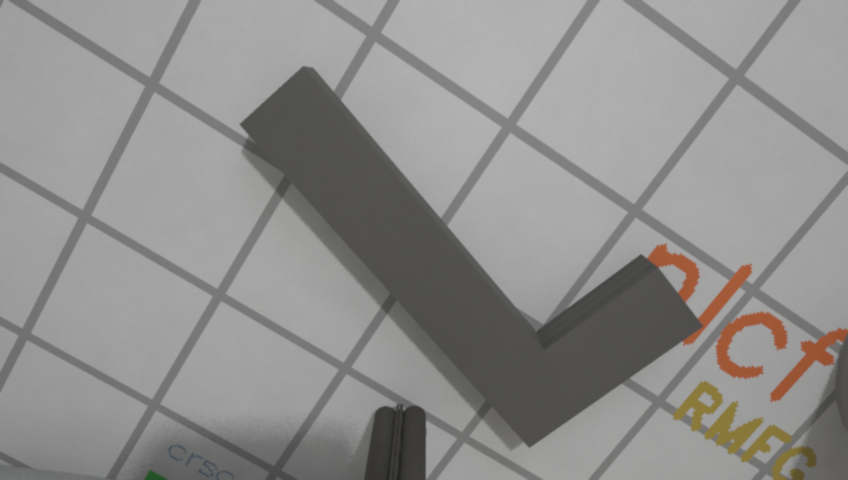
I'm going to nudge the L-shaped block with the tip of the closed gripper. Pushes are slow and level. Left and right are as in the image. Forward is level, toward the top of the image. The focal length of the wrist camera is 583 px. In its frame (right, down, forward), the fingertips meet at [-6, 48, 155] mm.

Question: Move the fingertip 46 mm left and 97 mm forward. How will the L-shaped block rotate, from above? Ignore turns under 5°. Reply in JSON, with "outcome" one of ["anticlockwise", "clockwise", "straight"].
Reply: {"outcome": "straight"}

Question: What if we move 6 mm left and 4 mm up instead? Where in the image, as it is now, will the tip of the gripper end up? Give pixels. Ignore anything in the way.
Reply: [377, 429]
